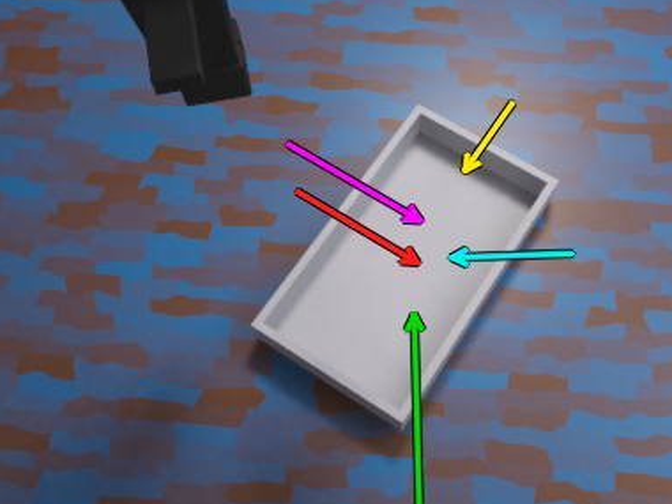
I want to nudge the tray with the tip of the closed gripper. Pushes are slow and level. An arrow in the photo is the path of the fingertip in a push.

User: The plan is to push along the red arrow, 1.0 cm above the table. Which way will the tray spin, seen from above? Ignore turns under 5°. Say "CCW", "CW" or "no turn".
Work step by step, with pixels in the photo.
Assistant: The push goes from [297, 191] to [417, 262].
In the photo, it goes mostly right.
The center of mass is at [410, 261].
The push's line passes through the center of mass.
Pushing right, through the center of mass, slides it with almost no turn.
Answer: no turn
